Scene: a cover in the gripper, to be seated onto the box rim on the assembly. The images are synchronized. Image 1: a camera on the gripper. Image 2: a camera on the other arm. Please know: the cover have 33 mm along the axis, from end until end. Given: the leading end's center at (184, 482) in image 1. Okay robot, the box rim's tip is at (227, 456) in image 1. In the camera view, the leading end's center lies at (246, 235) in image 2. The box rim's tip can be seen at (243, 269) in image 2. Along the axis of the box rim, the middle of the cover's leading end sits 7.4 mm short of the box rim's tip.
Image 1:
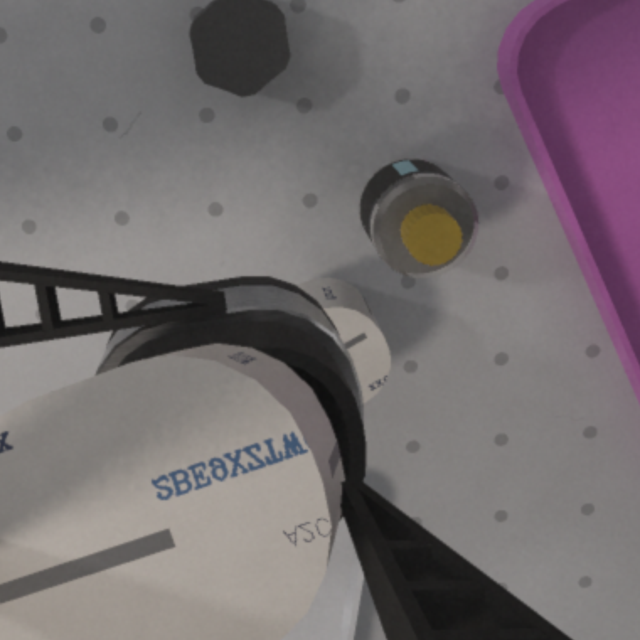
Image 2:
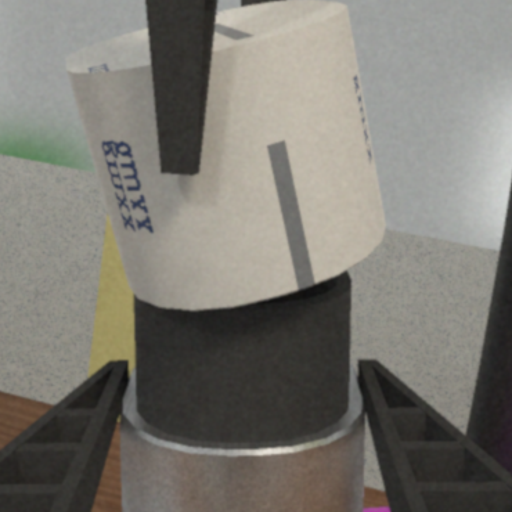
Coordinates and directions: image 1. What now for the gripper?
Swing the cover's rear end 11° right and 11° away from the camera, pivoting on its leading end. Roll it 12° clockwise, as seen from its rear end. Shift the cover 7.0 mm right and 1.9 mm towards the camera. Then slide it straight on.

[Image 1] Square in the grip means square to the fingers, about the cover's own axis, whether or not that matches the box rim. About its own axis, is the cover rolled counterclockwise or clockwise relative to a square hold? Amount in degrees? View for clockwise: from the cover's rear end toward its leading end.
20° counterclockwise
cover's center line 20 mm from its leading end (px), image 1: (154, 507)
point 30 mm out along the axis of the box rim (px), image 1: (230, 530)
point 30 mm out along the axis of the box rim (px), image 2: (242, 93)
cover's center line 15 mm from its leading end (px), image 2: (226, 148)
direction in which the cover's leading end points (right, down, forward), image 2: [0.21, 0.93, 0.31]
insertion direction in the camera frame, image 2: [0.00, 0.99, 0.16]
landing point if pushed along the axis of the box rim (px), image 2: (246, 280)
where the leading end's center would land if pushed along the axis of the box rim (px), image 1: (185, 465)

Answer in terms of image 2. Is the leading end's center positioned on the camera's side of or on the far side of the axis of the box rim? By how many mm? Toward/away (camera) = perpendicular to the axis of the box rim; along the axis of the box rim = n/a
7.2 mm to the camera's side
